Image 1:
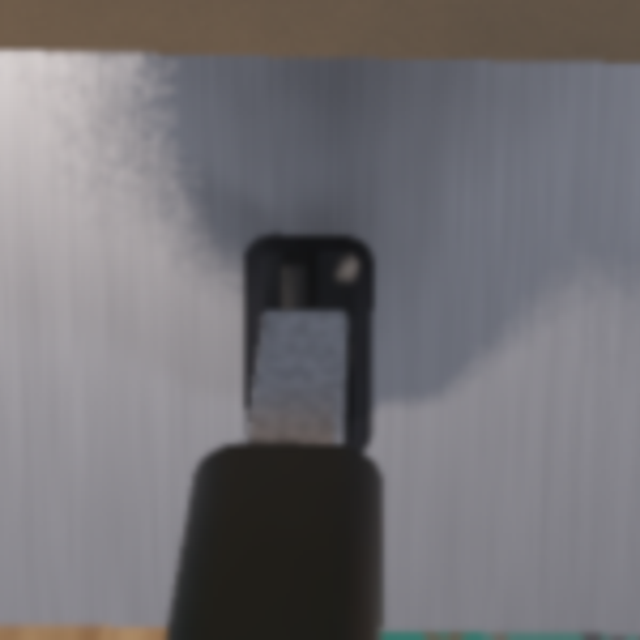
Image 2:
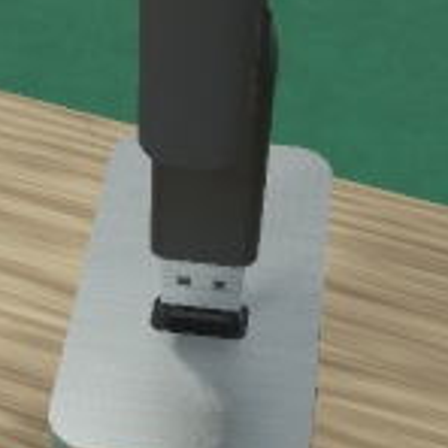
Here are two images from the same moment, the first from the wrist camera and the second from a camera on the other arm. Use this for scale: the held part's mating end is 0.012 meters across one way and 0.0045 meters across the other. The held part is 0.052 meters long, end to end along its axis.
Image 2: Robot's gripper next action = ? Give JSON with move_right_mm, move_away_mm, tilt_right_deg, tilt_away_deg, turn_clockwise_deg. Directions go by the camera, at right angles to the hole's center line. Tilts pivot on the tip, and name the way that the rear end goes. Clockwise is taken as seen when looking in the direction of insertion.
{"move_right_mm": -0.1, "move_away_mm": 0.1, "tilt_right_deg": 0, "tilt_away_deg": 0, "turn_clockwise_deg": 0}
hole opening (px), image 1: [308, 348]
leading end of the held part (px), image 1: [305, 403]
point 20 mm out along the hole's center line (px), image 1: [279, 623]
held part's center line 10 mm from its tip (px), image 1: [292, 539]
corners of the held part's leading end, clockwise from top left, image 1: [263, 308], [347, 309], [345, 496], [264, 495]
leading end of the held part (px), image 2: [201, 297]
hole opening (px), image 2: [199, 317]
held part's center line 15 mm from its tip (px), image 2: [206, 228]
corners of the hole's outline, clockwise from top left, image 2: [161, 299], [242, 309], [239, 335], [156, 325]
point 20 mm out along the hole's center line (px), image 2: [205, 226]
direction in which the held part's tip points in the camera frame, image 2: [0.01, 0.68, 0.74]
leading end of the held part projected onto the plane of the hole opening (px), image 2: [200, 318]
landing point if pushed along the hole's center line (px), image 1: [311, 346]
